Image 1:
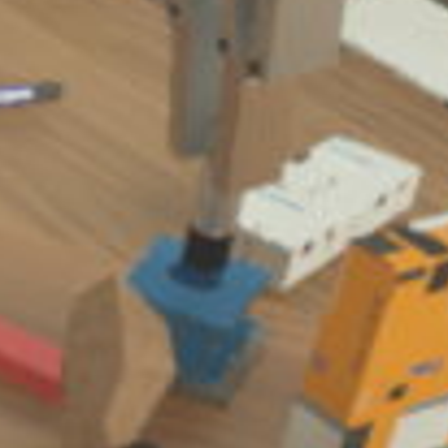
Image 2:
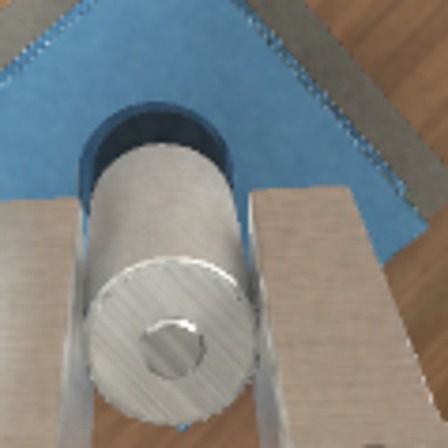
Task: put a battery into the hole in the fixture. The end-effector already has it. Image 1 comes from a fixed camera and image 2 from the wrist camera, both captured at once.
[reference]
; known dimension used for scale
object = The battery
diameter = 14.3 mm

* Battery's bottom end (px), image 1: (203, 262)
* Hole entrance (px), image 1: (195, 275)
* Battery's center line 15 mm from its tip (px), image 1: (213, 221)
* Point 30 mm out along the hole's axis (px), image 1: (218, 190)
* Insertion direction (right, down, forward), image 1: [-0.12, 0.83, 0.55]
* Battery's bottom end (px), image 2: (159, 175)
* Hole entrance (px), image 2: (156, 179)
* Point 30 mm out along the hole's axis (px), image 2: (154, 250)
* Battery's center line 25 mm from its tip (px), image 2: (164, 247)
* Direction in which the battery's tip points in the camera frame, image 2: [-0.06, -0.29, 0.96]
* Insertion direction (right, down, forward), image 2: [-0.04, -0.24, 0.97]
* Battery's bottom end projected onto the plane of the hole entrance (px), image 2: (159, 165)
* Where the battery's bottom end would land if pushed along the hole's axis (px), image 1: (200, 275)

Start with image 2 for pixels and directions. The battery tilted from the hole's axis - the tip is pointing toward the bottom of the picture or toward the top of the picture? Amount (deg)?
2.9° up

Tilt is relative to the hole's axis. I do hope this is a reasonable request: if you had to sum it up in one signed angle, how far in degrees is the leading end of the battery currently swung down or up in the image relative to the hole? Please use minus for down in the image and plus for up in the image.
+2.9°

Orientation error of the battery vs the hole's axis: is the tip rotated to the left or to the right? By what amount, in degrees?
1.4° left

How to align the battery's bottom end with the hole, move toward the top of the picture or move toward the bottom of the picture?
Down

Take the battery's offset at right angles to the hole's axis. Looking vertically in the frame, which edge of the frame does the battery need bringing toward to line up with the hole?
The bottom edge

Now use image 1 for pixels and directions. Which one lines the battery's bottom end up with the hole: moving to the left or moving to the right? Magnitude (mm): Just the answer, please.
1.4 mm left

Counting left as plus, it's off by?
-1.4 mm
